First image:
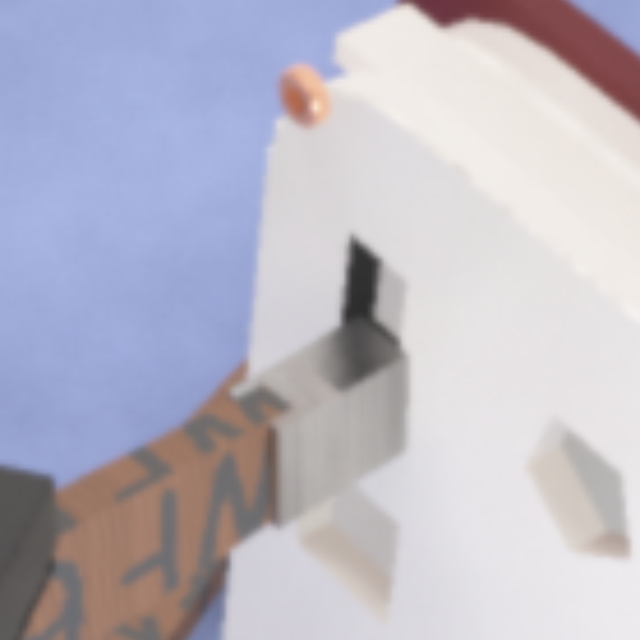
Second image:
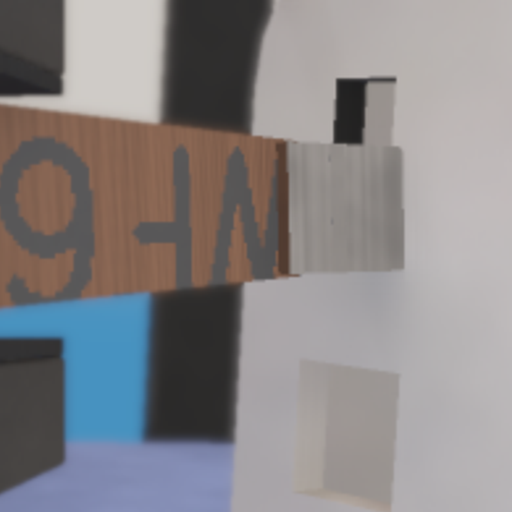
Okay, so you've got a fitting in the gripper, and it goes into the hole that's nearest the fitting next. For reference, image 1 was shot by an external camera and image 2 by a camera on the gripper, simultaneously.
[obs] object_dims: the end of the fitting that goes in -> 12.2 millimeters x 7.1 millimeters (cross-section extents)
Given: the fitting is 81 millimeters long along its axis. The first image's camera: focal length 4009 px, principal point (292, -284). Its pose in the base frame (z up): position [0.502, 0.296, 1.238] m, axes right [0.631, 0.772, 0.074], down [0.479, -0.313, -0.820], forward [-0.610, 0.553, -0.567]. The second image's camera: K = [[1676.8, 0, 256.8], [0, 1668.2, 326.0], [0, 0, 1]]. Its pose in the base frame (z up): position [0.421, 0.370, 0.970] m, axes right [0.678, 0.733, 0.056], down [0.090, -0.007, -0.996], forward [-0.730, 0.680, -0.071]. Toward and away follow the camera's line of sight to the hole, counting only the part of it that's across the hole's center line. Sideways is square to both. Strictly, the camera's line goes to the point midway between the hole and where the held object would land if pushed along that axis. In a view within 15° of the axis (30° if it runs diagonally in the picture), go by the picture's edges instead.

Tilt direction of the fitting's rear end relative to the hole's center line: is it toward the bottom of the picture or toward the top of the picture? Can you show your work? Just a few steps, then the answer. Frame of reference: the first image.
Tip at (384, 382)
30 mm back along its center line: (138, 529)
If it were straight, that would be at (133, 516)
The difference has a component of 14.1 px toward the bottom of the picture
At about 11.15 px/mm, that's 14.1 / 11.15 = 1.3 mm
Its rear end leans asin(1.3 / 30) = 2° that way, so its tip points toward the top of the picture
=> down
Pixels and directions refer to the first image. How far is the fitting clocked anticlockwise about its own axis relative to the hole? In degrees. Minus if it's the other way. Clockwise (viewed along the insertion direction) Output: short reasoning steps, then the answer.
Across its tip, its midline runs from (360, 364) to (408, 400)
Matched to the hole, that would run from (361, 362) to (408, 402)
So it's rolled about 4° anticlockwise
=> 4
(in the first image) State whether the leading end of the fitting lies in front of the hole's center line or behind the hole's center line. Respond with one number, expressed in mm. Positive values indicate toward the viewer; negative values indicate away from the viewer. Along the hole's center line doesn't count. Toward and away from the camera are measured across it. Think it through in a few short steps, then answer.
The first image: tip at (384, 382), hole at (372, 309)
The second image: tip at (377, 210), hole at (361, 143)
Let g be the gap along the axis, d the offset away from the first image's camera, and s the offset downward in the first image
s ≈ 6.6 mm
In the first image it looks 2.1 mm out along the axis: 0.86 g + 0.52 d - 0.01 s = 2.1
In the second image it looks 6.5 mm across the axis (down is positive): 0.83 d + 0.55 s = 6.5
Solving: g = 0.4 mm, d = 3.5 mm
=> -3.5
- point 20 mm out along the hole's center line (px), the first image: (206, 395)
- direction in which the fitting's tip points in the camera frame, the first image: [0.76, -0.35, 0.55]
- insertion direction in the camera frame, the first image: [0.77, -0.31, 0.55]
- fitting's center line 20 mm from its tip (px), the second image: (233, 209)
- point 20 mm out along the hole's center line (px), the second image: (214, 129)
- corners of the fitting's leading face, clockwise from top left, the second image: (351, 154), (402, 150), (404, 267), (354, 268)
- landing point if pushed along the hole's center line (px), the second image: (380, 210)
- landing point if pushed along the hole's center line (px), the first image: (388, 380)
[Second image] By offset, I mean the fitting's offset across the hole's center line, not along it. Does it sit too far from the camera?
No.
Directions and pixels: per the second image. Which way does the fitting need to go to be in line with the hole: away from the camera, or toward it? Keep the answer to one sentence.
It needs to go away from the camera.
